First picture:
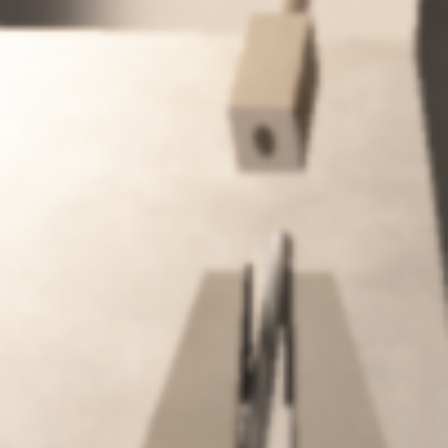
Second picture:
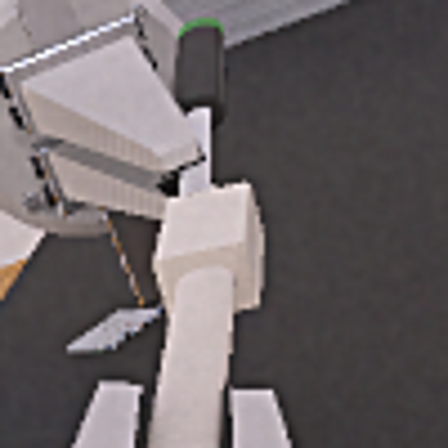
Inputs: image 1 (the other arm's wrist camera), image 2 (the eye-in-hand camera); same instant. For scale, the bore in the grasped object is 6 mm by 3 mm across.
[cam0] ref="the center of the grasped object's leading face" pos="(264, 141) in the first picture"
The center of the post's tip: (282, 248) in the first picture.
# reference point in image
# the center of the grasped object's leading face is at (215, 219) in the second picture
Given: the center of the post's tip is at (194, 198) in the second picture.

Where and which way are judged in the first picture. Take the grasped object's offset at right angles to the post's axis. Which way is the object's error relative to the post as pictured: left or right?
Left
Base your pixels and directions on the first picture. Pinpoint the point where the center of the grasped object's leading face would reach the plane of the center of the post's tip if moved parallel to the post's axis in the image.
(240, 280)
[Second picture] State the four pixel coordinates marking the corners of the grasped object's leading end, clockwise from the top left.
(166, 198), (249, 180), (265, 239), (182, 256)
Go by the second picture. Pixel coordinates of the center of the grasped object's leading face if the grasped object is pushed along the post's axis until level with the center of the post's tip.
(215, 160)
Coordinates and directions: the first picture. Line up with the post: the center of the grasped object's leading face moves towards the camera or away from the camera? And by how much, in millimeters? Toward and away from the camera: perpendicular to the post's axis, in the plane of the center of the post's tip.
towards, 6 mm
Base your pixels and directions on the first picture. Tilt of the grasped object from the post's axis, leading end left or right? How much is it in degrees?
left, 1°
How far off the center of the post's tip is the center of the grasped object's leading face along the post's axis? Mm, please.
27 mm
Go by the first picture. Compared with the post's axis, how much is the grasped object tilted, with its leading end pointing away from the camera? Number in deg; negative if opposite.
+5
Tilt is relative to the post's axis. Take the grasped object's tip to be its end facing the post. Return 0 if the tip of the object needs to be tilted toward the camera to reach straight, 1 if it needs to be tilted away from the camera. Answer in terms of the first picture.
0
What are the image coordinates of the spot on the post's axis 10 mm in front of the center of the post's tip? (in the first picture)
(289, 194)
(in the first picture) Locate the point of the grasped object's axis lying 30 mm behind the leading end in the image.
(291, 11)
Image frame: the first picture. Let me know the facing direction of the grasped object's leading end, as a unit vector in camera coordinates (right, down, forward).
[-0.16, 0.55, -0.82]
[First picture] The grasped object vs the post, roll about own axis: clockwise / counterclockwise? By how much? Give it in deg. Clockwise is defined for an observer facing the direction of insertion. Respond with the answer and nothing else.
clockwise, 6°
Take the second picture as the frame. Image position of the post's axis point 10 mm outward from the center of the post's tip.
(193, 219)
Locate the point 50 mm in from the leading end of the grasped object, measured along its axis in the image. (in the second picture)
(190, 395)
